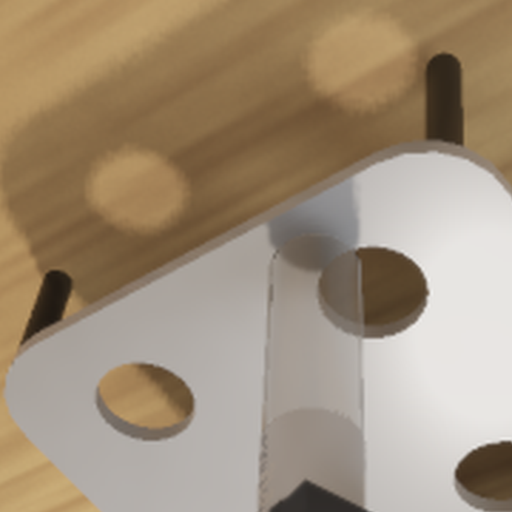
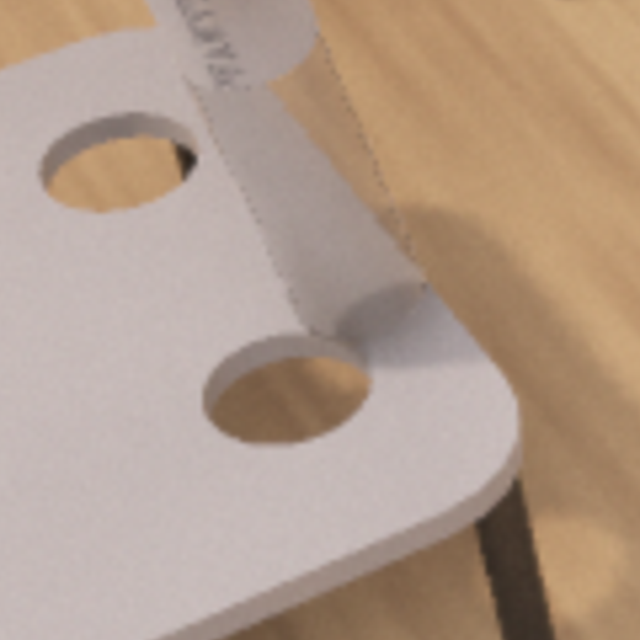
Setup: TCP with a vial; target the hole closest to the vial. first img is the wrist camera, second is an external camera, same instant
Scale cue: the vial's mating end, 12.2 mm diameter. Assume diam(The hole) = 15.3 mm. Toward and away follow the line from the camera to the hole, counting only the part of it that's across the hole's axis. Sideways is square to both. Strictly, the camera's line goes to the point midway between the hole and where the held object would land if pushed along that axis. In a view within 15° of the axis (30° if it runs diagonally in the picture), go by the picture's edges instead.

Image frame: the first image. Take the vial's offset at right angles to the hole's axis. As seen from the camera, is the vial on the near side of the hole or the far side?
near

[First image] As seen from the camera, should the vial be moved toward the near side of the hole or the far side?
far

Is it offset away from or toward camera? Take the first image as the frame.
Toward

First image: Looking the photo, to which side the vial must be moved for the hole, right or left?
Right

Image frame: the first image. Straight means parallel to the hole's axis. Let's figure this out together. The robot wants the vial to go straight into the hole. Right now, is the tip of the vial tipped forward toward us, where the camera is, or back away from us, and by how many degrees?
Forward toward us, 7 degrees.

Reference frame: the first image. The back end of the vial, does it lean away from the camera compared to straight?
Yes

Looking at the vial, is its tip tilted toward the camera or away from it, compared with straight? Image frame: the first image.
toward

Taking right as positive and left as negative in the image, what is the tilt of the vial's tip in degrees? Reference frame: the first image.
-3°

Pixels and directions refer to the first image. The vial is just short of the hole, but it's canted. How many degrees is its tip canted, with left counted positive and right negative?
+3°

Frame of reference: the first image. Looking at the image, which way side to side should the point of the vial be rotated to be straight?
Right
